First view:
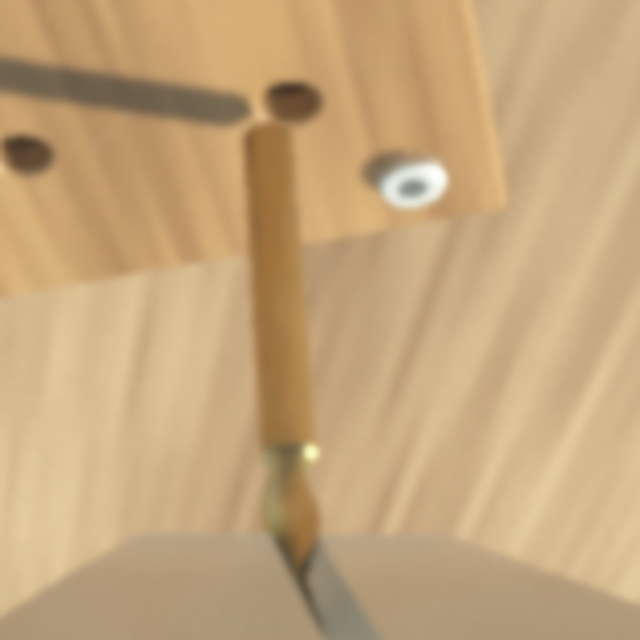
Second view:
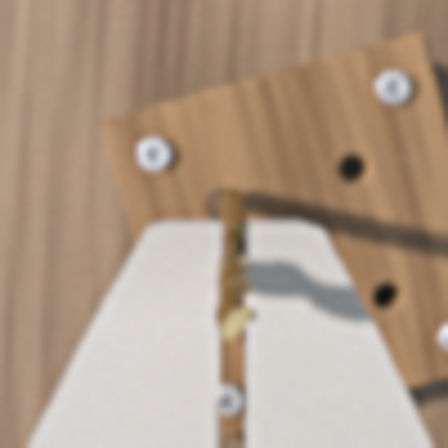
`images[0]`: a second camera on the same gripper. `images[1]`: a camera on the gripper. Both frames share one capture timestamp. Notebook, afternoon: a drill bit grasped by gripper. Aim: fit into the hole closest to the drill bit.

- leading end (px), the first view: (267, 135)
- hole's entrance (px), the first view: (288, 104)
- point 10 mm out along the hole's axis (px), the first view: (300, 231)
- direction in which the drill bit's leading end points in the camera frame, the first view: [0.03, -0.81, 0.58]
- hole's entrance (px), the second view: (221, 205)
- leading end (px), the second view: (232, 200)
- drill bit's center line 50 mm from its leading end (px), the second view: (235, 312)
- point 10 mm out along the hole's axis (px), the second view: (220, 221)
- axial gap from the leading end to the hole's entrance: 2 mm
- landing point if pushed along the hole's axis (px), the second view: (232, 197)
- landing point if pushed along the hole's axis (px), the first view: (265, 115)
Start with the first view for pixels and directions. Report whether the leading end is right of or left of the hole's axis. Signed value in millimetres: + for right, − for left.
-1
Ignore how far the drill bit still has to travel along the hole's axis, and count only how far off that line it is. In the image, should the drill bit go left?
No
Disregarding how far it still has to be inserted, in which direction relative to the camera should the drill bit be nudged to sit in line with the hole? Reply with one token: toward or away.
toward
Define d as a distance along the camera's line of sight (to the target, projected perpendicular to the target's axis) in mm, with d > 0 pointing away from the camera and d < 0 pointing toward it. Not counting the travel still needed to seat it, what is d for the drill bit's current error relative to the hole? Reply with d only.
1
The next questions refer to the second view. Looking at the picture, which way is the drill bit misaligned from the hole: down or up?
Up
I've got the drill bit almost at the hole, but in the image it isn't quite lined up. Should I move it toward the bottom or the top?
bottom
